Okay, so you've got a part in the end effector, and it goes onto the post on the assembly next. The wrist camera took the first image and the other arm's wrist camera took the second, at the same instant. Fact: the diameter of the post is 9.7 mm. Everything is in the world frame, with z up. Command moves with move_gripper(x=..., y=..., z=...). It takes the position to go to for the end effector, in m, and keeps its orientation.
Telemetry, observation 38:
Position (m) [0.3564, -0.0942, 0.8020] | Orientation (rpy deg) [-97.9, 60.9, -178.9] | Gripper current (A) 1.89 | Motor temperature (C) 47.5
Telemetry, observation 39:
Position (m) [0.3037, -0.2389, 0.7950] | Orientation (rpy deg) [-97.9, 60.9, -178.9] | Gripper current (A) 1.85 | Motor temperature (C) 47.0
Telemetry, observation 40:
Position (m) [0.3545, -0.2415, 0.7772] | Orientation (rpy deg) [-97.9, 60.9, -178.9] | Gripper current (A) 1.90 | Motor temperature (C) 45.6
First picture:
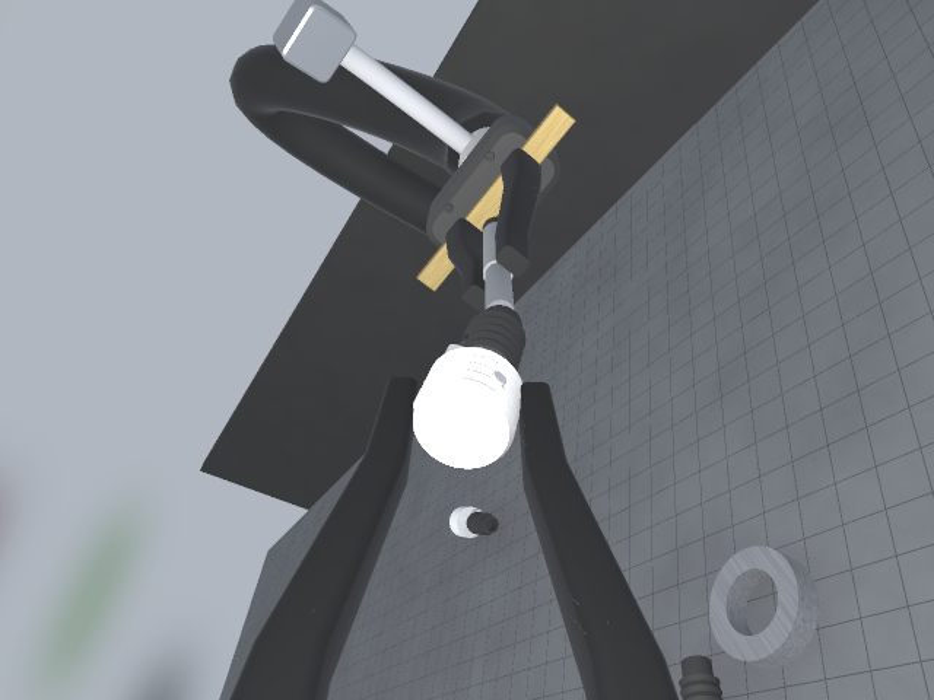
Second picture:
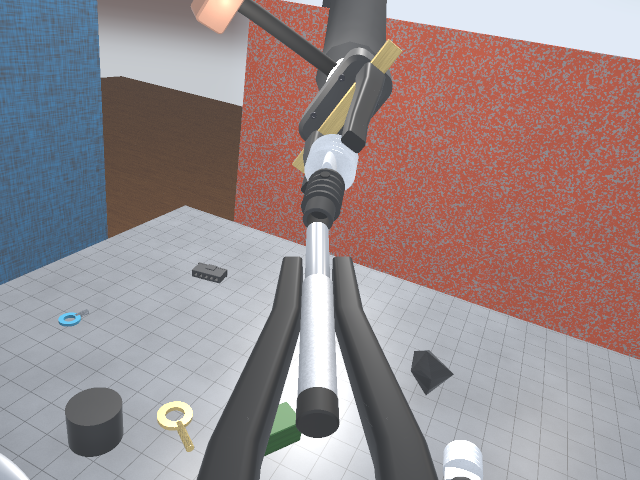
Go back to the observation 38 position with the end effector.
move_gripper(x=0.3564, y=-0.0942, z=0.8020)
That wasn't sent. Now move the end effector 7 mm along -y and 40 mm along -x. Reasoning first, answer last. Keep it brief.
Now at [0.3545, -0.2415, 0.7772]
Move by [-0.0400, -0.0070, 0.0000]
x: 0.3545 - 0.0400 = 0.3145
y: -0.2415 - 0.0070 = -0.2485
z: 0.7772 + 0.0000 = 0.7772
=> move_gripper(x=0.3145, y=-0.2485, z=0.7772)
